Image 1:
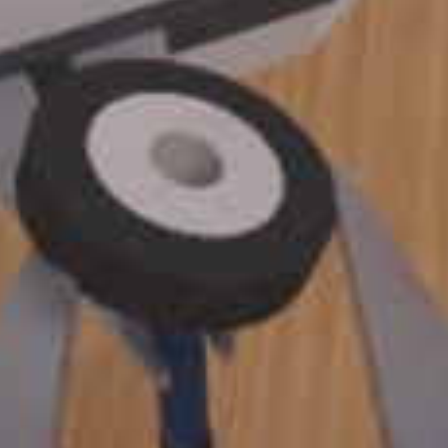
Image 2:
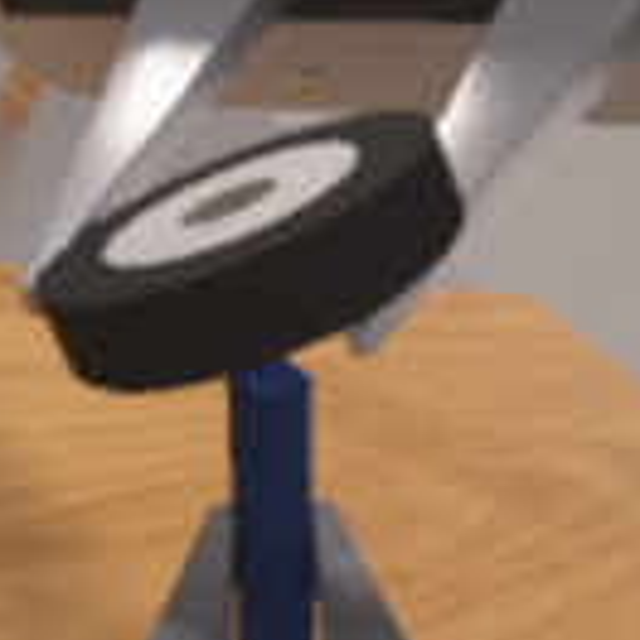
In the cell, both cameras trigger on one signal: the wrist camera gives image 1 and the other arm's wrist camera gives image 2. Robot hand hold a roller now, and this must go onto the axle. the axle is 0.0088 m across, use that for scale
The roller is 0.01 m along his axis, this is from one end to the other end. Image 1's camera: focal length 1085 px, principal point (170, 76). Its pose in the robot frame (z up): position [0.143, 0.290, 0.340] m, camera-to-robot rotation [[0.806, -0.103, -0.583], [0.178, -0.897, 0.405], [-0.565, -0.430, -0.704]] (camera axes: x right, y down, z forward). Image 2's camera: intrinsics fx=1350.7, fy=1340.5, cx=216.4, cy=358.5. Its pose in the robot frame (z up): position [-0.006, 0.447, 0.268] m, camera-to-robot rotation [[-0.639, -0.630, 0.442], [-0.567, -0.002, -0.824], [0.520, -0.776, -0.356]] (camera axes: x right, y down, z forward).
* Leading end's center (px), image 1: (166, 210)
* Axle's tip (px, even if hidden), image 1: (169, 248)
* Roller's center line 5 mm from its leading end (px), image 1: (177, 184)
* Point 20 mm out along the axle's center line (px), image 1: (162, 159)
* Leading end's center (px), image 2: (266, 288)
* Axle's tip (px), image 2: (268, 368)
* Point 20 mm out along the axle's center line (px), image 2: (264, 178)
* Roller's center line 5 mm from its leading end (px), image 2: (247, 244)
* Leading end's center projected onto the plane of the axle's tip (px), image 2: (268, 369)
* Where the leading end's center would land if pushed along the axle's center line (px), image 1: (169, 247)
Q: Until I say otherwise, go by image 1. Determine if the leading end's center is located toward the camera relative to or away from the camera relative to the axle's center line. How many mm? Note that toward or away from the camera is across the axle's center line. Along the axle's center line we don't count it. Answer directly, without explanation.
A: 0 mm
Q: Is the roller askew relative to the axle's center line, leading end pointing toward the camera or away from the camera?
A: Toward
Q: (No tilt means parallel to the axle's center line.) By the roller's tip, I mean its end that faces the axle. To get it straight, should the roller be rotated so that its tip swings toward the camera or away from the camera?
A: Away from the camera
